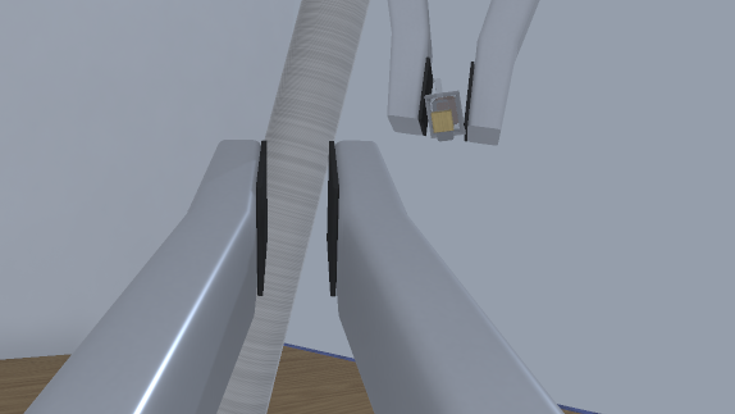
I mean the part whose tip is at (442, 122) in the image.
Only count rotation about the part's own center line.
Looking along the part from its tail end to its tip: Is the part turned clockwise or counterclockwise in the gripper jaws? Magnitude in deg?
clockwise, 15 degrees
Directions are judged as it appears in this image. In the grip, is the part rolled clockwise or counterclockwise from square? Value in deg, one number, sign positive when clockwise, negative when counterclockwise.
-15
